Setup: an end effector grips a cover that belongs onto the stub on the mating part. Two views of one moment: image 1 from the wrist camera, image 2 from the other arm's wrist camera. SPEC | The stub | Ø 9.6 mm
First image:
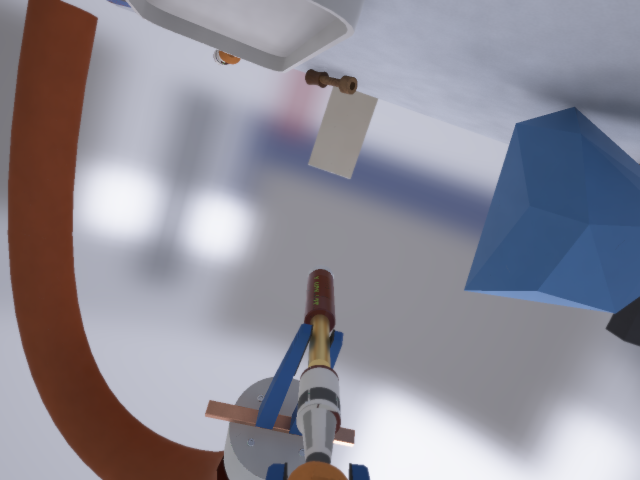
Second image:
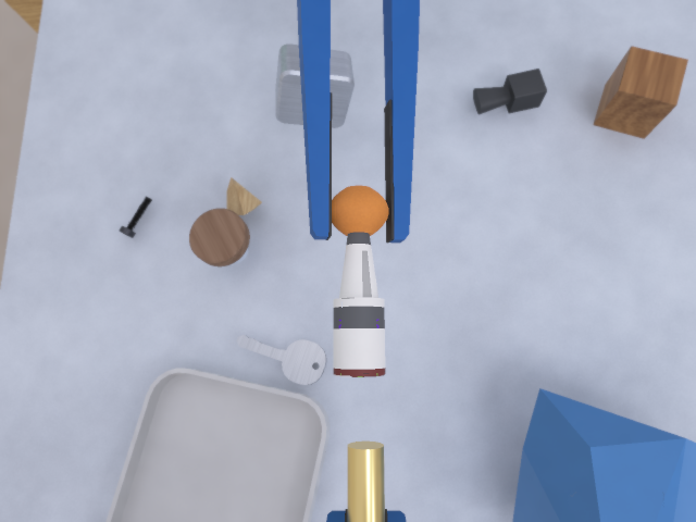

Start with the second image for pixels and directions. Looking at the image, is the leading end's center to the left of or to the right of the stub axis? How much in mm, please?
1.6 mm left

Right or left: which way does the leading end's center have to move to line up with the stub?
Right

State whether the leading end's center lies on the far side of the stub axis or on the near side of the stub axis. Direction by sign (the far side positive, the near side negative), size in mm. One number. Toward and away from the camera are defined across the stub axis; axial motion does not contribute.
7.1

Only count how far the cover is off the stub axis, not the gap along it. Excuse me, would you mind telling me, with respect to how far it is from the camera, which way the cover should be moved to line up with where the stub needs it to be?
Nearer the camera
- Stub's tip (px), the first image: (319, 368)
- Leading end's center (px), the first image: (319, 380)
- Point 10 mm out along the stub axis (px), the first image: (318, 384)
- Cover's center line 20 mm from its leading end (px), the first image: (318, 419)
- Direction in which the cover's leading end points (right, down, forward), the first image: [-0.01, -0.33, 0.94]
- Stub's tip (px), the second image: (365, 445)
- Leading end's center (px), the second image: (359, 375)
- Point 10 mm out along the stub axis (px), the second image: (365, 405)
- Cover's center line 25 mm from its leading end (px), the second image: (358, 286)
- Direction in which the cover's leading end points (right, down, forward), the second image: [0.00, 0.99, -0.16]
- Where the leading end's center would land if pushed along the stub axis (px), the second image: (359, 439)
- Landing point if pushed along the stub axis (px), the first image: (319, 354)

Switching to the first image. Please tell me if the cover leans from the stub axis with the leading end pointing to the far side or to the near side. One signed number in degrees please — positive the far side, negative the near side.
0
